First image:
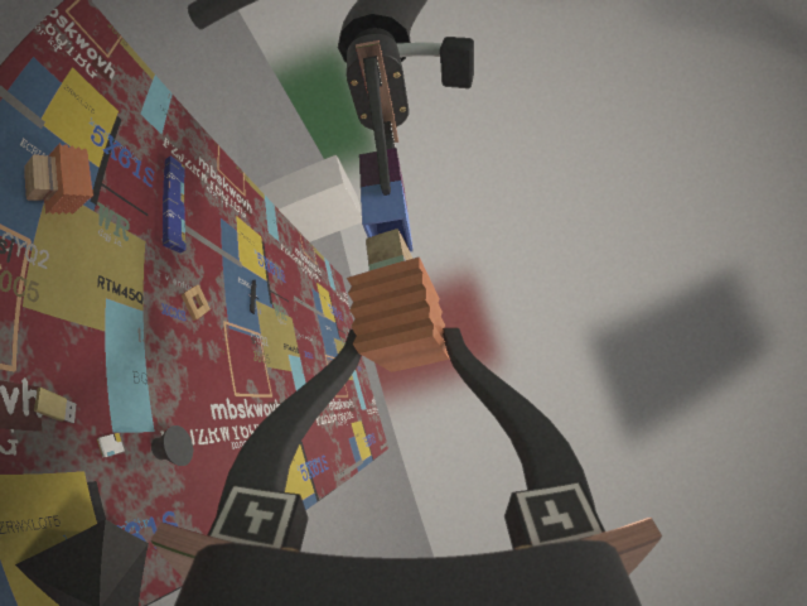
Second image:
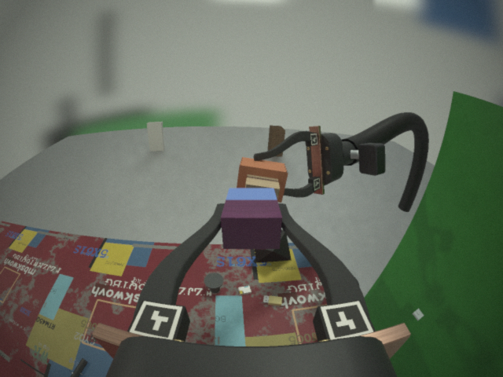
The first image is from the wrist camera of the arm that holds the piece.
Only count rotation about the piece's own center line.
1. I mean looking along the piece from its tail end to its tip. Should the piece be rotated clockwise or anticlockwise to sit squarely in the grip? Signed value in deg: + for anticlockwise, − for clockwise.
-15
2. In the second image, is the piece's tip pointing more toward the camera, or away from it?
Toward
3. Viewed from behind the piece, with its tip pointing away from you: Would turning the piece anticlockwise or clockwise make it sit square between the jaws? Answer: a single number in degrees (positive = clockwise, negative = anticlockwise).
15
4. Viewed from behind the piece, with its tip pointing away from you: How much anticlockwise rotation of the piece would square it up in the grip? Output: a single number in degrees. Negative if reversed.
-15
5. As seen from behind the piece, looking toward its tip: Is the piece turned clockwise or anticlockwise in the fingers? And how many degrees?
Anticlockwise, 15 degrees
